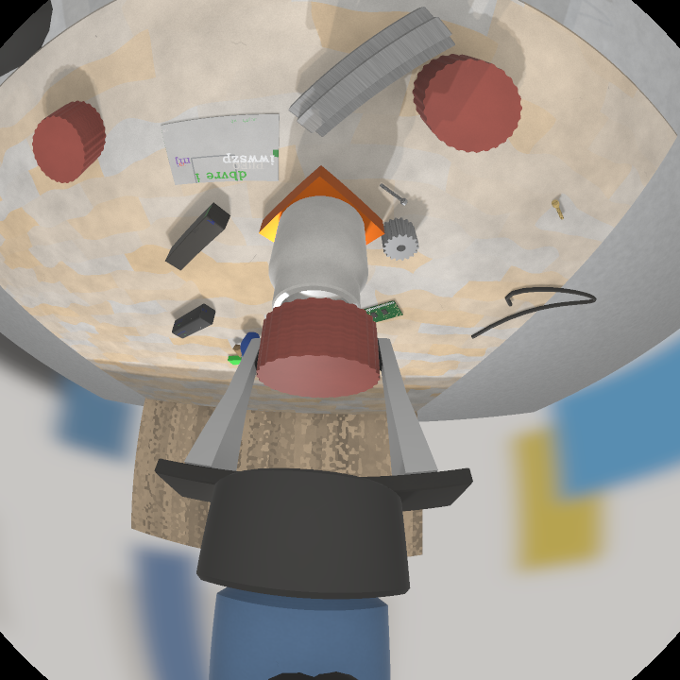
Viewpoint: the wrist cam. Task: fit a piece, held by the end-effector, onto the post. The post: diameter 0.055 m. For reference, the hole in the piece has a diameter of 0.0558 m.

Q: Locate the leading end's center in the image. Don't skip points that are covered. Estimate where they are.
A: [319, 331]
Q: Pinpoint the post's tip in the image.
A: [316, 312]
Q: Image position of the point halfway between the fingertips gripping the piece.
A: [319, 341]
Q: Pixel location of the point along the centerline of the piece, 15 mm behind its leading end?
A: [318, 356]
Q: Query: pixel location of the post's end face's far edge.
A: [315, 333]
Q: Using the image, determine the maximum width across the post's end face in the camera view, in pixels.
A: 85
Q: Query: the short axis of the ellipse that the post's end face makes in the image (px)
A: 47
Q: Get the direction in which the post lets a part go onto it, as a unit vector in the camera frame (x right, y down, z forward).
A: [0.00, -0.88, 0.47]
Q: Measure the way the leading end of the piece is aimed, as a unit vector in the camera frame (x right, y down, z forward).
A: [0.00, -0.88, 0.47]
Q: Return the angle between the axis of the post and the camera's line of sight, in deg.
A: 57
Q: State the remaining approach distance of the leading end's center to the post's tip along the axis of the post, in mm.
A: 20.6 mm
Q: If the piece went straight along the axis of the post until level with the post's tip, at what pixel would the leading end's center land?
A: [321, 300]
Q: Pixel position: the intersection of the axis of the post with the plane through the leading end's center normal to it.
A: [314, 342]
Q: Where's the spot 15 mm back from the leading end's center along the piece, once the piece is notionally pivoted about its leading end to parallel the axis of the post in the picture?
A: [318, 356]
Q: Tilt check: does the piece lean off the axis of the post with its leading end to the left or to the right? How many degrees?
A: 0°
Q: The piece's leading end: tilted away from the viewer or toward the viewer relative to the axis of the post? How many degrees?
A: 0°
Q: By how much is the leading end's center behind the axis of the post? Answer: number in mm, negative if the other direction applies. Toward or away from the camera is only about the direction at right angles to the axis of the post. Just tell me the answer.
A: -13.4
